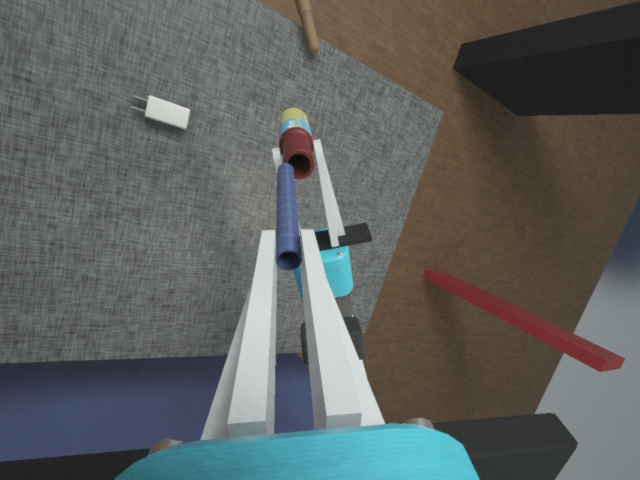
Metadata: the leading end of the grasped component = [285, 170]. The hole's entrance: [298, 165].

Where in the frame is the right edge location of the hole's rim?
[310, 164]
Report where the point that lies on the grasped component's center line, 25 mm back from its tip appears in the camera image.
[286, 189]
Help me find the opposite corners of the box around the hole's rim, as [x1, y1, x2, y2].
[287, 153, 310, 176]
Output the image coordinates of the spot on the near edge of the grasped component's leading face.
[284, 163]
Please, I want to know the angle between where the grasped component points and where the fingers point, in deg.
7
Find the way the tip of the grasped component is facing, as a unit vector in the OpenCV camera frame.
[-0.10, -0.56, 0.82]
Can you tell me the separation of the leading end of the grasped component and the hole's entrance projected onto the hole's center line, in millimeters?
0.7
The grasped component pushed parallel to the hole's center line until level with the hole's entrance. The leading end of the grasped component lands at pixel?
[285, 170]
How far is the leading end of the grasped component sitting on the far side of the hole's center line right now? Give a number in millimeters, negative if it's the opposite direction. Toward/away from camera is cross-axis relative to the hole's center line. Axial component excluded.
2.7
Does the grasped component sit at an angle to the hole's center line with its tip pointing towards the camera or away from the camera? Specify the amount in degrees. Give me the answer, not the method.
0 deg
